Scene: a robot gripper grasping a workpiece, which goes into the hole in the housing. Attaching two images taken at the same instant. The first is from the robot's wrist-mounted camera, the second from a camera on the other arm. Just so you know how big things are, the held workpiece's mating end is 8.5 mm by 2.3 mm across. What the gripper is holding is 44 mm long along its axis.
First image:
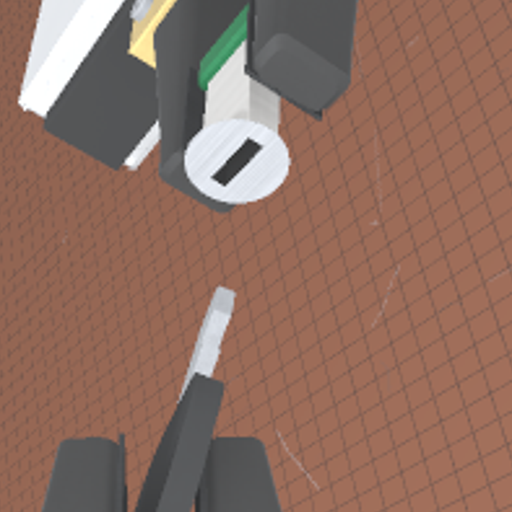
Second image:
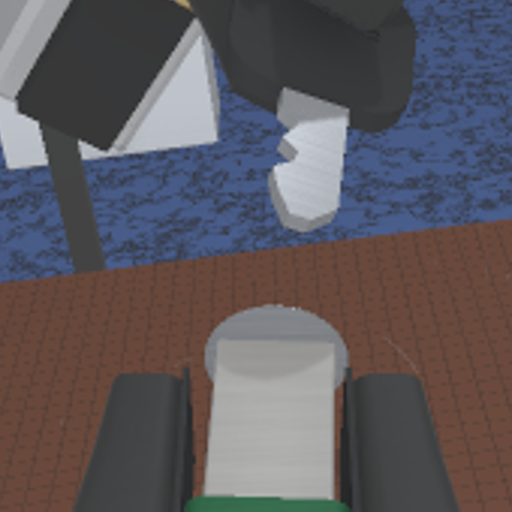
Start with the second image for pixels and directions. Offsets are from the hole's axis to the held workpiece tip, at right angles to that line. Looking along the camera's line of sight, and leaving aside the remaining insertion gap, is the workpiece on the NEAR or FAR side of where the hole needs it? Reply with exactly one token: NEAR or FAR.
FAR
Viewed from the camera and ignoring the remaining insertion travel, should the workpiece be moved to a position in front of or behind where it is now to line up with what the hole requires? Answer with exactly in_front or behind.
in_front
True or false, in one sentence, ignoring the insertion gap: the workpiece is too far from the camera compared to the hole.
True, it is too far from the camera.
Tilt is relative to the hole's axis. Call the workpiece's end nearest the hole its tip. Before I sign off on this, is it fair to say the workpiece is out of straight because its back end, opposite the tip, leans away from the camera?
No
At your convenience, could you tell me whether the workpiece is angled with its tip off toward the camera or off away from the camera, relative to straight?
Away
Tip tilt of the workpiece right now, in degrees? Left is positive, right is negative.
+4°
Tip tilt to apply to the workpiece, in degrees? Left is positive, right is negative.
-4°
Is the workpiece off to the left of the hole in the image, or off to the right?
It's off to the right.
